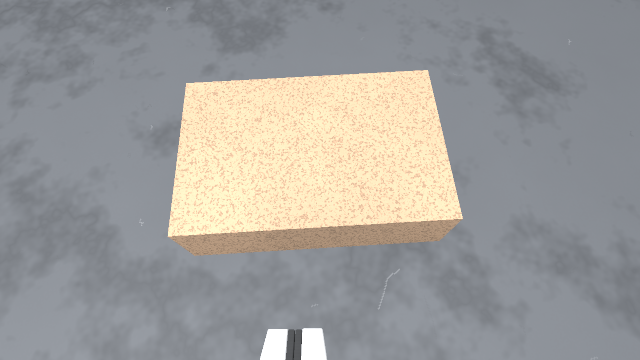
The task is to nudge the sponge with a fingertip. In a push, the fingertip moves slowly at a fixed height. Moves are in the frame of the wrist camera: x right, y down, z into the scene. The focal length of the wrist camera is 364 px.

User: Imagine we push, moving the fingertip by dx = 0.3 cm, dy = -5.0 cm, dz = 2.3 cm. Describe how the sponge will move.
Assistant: It slides along with almost no turn.

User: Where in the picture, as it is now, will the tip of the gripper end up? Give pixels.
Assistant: [308, 194]

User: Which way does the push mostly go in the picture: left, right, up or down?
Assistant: up

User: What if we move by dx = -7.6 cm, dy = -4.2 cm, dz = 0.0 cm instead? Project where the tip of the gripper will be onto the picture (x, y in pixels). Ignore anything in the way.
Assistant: [77, 221]
